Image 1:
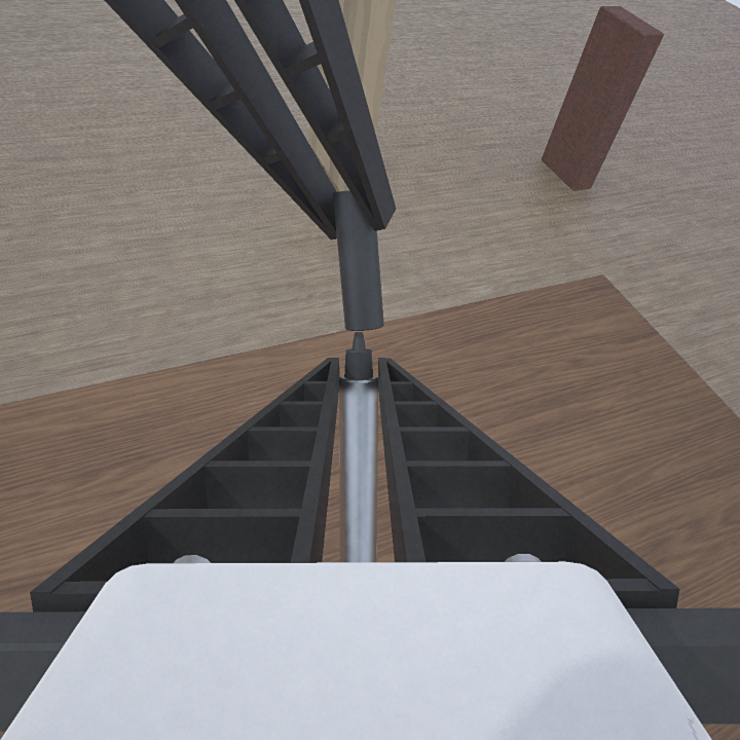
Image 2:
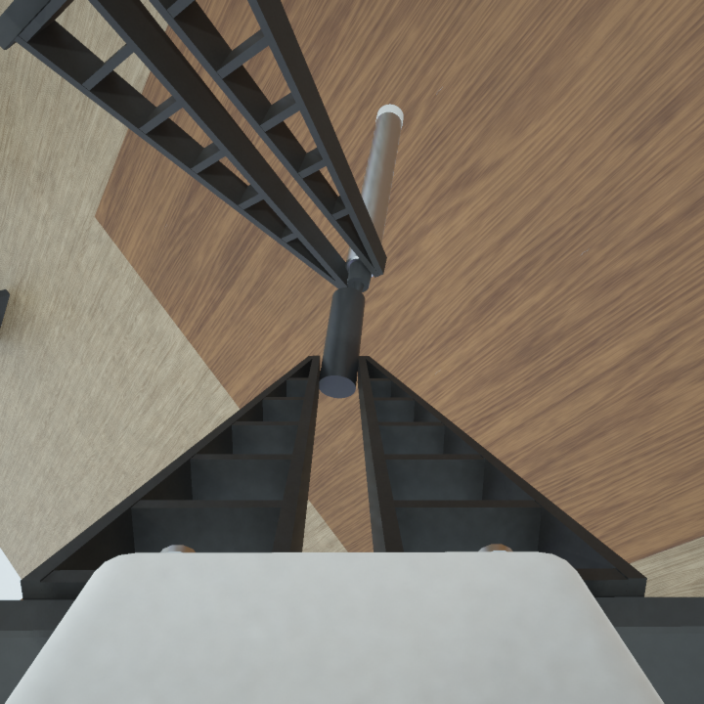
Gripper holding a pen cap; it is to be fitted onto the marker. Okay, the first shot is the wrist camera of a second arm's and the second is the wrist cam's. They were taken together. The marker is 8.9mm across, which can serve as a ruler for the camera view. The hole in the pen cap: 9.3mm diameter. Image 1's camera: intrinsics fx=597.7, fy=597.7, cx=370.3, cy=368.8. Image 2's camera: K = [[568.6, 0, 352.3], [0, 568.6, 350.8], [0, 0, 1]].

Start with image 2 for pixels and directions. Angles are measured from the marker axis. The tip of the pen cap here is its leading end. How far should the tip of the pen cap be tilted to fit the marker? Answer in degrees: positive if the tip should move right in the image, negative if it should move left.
+3°
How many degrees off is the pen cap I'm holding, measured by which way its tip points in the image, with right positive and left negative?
-3°
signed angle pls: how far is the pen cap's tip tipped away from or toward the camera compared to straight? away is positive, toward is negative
+4°
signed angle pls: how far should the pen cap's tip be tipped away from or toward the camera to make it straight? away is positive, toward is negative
-4°
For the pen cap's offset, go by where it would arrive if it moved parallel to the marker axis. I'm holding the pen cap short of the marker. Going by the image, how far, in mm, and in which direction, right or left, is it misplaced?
2.3 mm, left
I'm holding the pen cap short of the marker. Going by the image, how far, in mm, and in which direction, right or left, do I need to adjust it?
2.3 mm, right
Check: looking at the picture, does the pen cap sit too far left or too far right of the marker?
Too far left
